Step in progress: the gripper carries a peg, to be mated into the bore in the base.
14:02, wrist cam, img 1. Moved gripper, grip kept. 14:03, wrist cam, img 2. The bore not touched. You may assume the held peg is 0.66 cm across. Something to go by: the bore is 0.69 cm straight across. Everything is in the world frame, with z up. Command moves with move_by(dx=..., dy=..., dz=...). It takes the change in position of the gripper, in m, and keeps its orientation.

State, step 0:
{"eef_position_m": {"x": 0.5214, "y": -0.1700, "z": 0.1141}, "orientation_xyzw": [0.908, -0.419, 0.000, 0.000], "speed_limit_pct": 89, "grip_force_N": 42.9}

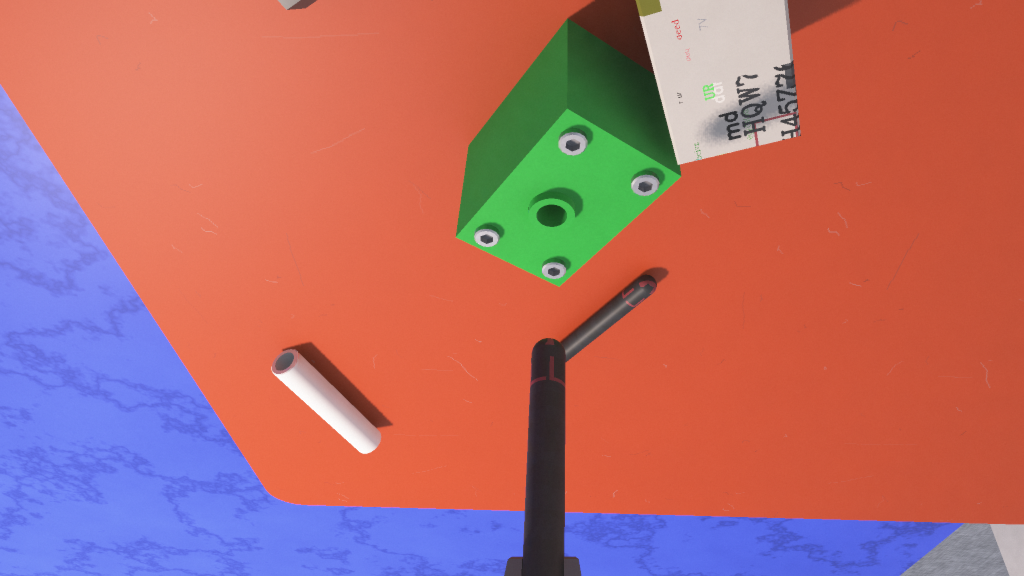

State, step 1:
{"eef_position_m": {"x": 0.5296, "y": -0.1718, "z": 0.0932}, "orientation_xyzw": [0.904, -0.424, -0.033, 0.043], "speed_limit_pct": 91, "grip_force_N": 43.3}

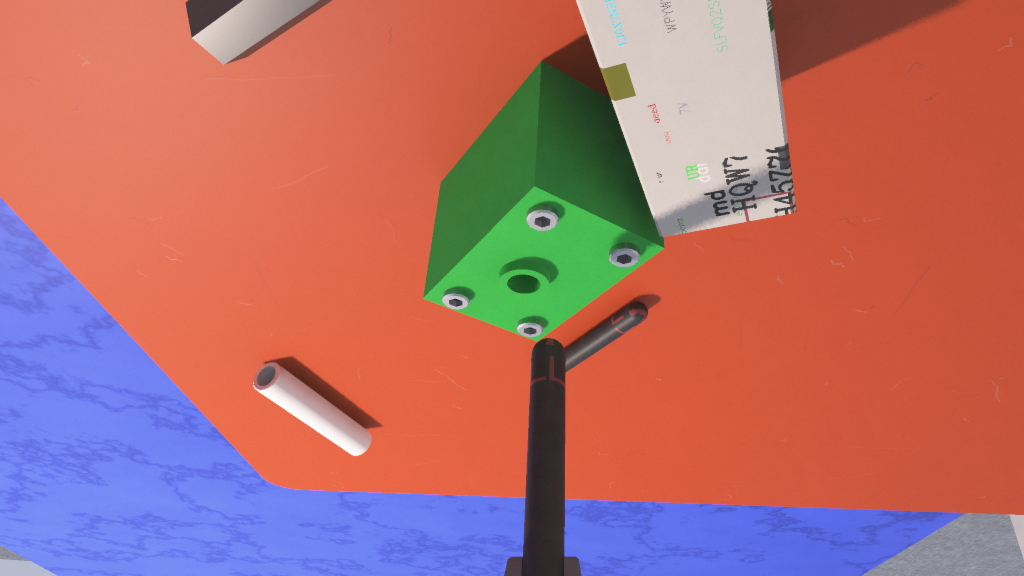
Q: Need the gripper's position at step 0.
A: {"x": 0.5214, "y": -0.1700, "z": 0.1141}

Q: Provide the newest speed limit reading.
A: 91%
